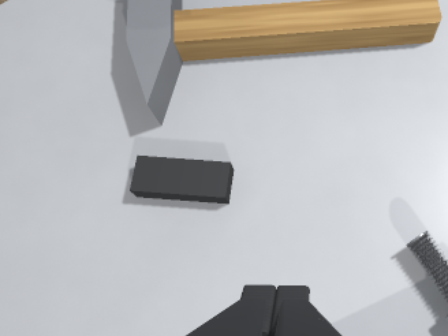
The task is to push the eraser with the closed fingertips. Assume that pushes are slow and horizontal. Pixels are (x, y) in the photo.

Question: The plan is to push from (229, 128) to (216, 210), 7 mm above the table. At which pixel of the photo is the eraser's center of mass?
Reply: (183, 179)

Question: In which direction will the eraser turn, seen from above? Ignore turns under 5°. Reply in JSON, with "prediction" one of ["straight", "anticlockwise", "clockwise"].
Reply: {"prediction": "clockwise"}
